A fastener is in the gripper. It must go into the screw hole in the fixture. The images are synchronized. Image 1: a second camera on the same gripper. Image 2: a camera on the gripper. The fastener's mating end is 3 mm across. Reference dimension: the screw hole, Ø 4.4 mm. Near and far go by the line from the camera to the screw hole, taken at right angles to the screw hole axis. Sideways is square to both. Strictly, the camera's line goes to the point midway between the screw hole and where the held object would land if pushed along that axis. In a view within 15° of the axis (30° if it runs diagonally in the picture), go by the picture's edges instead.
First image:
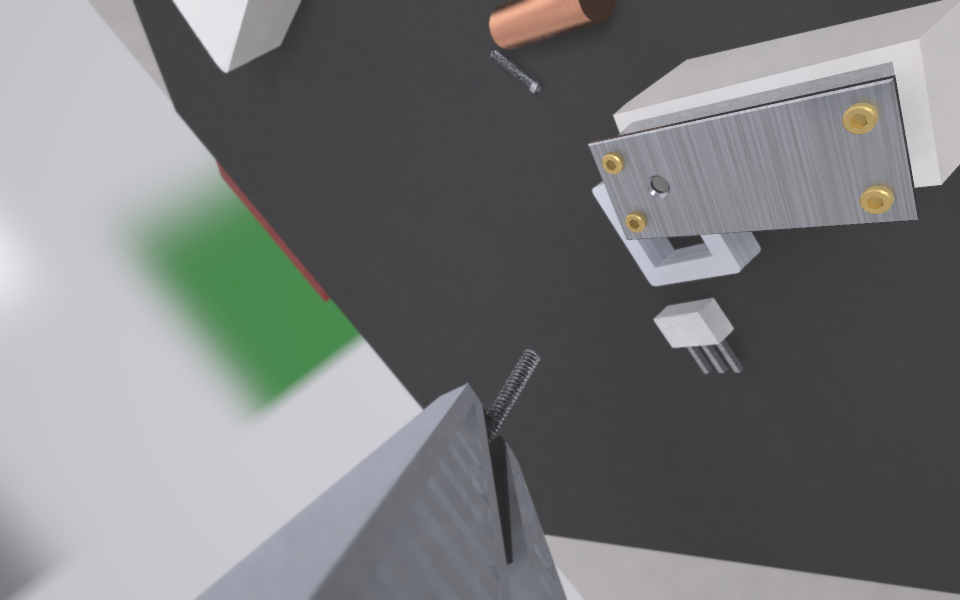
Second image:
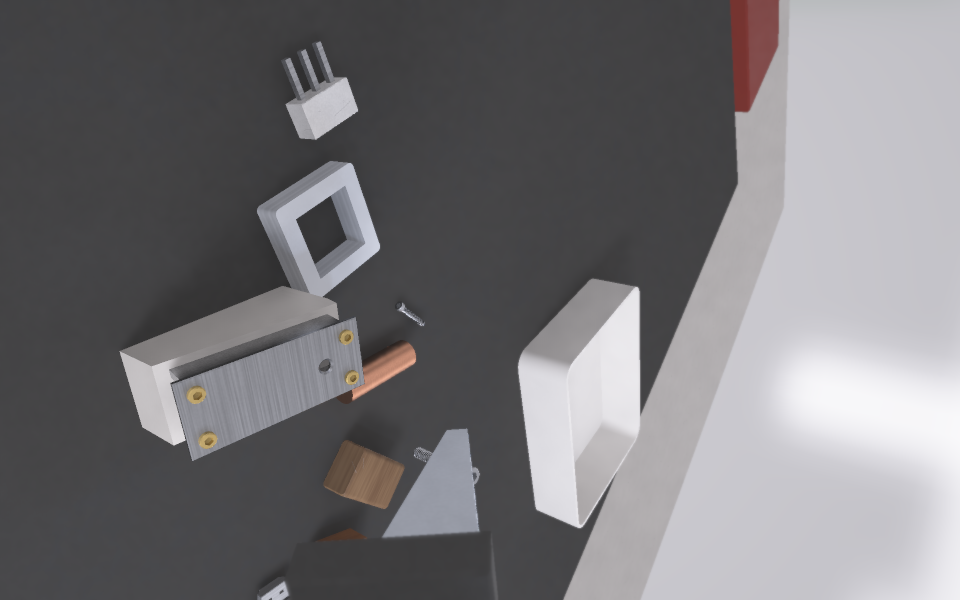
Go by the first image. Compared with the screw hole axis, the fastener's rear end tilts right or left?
Right

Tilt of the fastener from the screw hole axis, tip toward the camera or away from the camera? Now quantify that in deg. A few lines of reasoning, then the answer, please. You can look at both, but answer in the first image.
Tip at [532, 354]
10 mm back along its center line: [503, 402]
If it were straight, that would be at [497, 394]
The difference has a component of 3.0 px away from the camera
At about 2.8 px/mm, that's 3.0 / 2.8 = 1.1 mm
Its rear end leans asin(1.1 / 10) = 6° that way, so its tip points toward the camera
Final answer: 6 degrees toward

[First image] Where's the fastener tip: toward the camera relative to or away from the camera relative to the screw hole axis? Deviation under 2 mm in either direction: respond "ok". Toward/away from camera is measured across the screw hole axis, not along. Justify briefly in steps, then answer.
The first image: tip at [532, 354], screw hole at [658, 186]
The second image: tip at [417, 452], screw hole at [326, 366]
Let g be the gap along the axis, d the offset away from the first image's camera, and s the offset to the right in the first image
s ≈ 3.5 mm
In the first image it looks 33.7 mm out along the axis: 0.64 g + 0.77 d - 0.01 s = 33.7
In the second image it looks 6.0 mm across the axis (down is positive): -1.0 d - 0.08 s = 6.0
Solving: g = 60.3 mm, d = -6.3 mm
Final answer: Toward

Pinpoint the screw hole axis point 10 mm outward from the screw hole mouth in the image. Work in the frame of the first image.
[637, 209]

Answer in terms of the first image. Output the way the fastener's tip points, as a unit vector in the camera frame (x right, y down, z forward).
[0.50, -0.74, 0.45]

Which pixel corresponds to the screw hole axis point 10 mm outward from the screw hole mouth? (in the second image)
[341, 376]

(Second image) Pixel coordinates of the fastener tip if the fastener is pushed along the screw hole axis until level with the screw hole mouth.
[307, 376]

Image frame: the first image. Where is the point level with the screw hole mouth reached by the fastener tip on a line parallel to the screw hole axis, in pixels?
[685, 179]

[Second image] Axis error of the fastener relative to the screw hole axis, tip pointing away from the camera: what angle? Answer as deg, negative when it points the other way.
9

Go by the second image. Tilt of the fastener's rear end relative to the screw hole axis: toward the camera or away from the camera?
Toward
